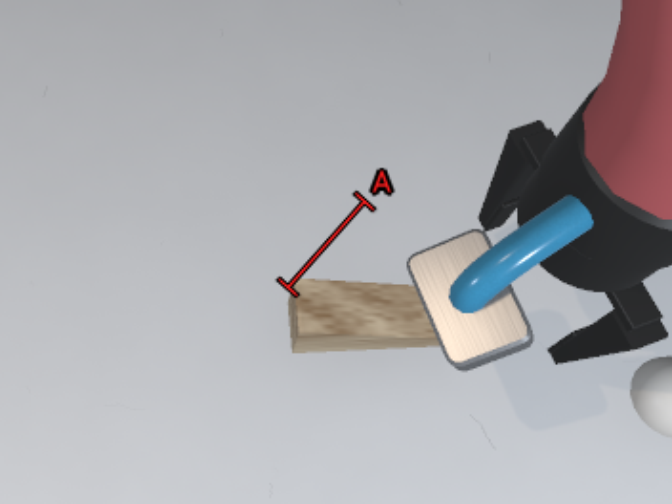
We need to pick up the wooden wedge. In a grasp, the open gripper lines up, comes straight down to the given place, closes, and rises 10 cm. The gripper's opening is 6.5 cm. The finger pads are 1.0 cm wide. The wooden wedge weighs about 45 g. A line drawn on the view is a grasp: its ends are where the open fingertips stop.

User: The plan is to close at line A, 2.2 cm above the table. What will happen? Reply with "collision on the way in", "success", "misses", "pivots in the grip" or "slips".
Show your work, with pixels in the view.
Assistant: Open fingertips: (288, 287) and (364, 201)
Way in: a finger hits the wooden wedge at (297, 281).
Answer: collision on the way in
